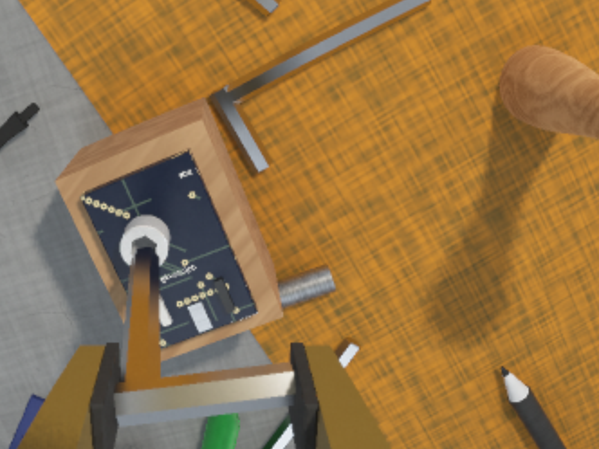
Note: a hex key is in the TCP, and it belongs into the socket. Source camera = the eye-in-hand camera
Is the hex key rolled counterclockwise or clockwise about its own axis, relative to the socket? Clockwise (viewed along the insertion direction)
clockwise
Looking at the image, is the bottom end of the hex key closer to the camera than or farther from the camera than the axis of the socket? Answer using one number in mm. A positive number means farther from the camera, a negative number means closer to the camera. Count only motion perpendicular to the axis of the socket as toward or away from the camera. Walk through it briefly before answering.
Tip at (145, 258), socket at (143, 248)
Gap along the axis ≈ 11.7 mm
Pushed straight in, it lands at (148, 244)
Its miss has a component of 5.8 px closer to the camera
Scale that way ≈ 3.5 px/mm
Offset = 5.8 / 3.5 = 1.7 mm
Answer: -1.7
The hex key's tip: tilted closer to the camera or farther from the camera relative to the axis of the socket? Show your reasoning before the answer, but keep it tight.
If it were straight, the hex key would be seen about 20° from end-on
It's seen about 19° from end-on
Its tail end leans 20 - 19 = 1° closer to the camera, so its tip points farther from the camera
Answer: farther
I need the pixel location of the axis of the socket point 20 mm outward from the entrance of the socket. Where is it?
(136, 275)
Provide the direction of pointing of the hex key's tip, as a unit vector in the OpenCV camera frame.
[-0.06, -0.42, 0.91]
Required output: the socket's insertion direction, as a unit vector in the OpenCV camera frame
[0.01, -0.43, 0.90]
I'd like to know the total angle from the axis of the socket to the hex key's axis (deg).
4 degrees
